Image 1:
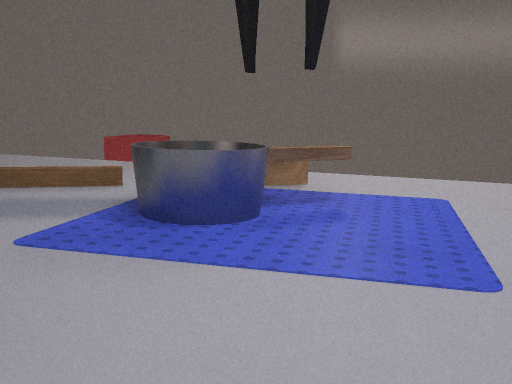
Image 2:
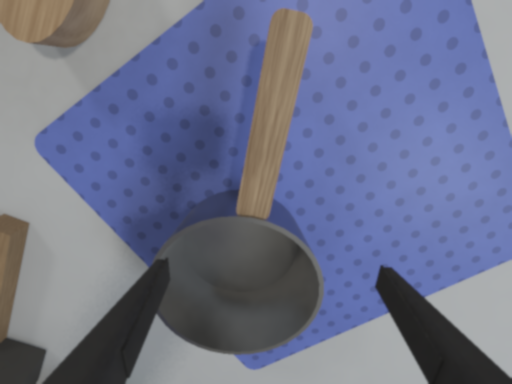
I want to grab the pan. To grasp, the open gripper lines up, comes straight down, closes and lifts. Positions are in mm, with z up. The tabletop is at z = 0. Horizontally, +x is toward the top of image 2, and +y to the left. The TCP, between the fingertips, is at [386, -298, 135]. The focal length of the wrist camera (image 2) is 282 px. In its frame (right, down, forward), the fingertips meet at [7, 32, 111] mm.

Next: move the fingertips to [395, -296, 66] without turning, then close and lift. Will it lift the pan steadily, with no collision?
No.

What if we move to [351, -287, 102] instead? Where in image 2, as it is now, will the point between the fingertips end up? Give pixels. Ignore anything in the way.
[247, 285]

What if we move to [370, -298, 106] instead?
[269, 261]

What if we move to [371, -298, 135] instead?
[273, 302]

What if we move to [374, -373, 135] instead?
[455, 296]

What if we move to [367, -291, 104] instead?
[254, 262]

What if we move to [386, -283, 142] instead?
[234, 285]

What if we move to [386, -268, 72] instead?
[217, 203]
